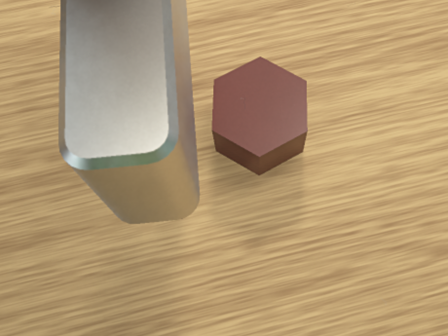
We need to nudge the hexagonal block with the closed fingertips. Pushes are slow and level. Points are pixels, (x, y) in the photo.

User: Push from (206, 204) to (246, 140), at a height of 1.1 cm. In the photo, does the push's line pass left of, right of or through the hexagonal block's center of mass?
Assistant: Through it

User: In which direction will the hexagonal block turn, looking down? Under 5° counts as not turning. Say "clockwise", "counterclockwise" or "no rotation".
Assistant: no rotation
